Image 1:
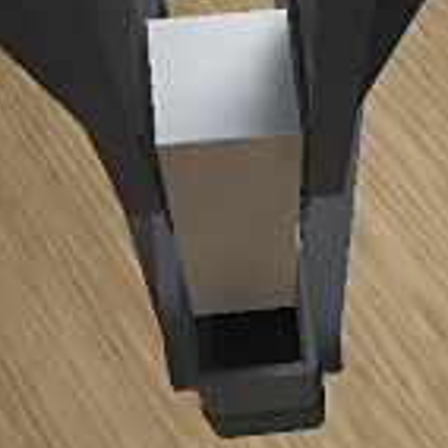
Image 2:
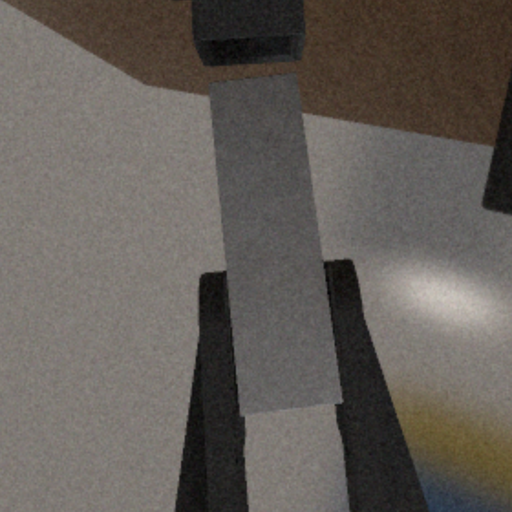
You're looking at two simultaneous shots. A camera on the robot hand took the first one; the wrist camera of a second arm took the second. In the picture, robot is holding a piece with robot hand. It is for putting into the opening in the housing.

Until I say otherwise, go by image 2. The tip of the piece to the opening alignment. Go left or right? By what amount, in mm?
0.1 mm left

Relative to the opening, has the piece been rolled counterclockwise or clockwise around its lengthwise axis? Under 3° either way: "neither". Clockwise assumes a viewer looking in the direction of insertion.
neither

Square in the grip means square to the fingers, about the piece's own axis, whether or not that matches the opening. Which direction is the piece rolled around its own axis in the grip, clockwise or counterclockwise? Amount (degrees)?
0°

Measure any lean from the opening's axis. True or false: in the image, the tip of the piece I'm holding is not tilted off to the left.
False

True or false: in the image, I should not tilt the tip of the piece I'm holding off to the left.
True

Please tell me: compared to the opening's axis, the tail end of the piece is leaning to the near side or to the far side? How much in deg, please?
5° to the near side

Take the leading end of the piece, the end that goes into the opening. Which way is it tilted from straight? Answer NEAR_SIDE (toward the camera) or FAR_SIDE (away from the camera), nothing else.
FAR_SIDE

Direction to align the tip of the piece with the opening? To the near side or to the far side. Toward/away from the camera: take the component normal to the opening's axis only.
Far side

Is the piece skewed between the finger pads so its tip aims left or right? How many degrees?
2° left

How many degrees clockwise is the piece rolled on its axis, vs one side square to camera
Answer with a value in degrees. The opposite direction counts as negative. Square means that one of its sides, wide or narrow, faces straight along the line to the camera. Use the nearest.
0
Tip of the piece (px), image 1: [239, 264]
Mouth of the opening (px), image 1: [246, 316]
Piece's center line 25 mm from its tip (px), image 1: [233, 202]
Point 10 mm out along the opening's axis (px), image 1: [241, 302]
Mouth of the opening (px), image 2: [251, 51]
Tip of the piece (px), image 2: [253, 89]
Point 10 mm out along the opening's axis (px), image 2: [253, 94]
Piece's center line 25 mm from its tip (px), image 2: [267, 207]
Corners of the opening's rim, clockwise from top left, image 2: [205, 42], [293, 36], [291, 59], [213, 64]
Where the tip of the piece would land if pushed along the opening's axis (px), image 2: [251, 42]
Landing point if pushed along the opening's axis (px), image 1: [243, 281]
